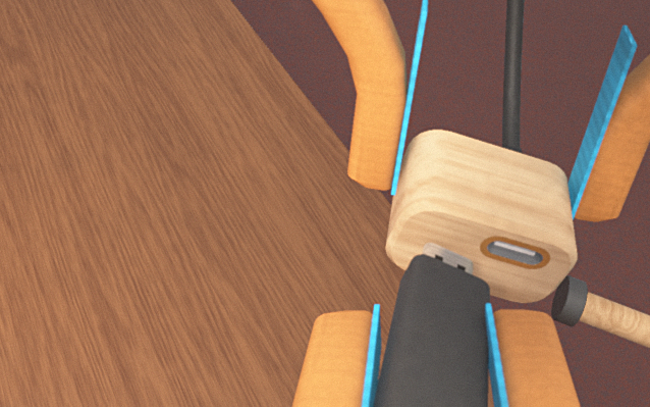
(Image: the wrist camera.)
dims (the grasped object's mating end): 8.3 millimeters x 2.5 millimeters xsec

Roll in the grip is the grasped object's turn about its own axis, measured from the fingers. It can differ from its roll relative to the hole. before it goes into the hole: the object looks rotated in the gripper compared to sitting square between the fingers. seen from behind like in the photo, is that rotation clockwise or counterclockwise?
clockwise
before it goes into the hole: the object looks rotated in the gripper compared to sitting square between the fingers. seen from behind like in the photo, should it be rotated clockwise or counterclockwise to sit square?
counterclockwise
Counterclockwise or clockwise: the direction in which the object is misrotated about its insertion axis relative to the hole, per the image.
clockwise
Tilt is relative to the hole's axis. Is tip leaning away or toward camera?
away
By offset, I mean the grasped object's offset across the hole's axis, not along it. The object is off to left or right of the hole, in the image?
Left
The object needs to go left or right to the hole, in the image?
Right
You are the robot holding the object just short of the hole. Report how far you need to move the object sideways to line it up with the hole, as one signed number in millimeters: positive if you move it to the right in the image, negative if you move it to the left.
+10.3 mm
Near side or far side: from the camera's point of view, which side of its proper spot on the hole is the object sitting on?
Near side
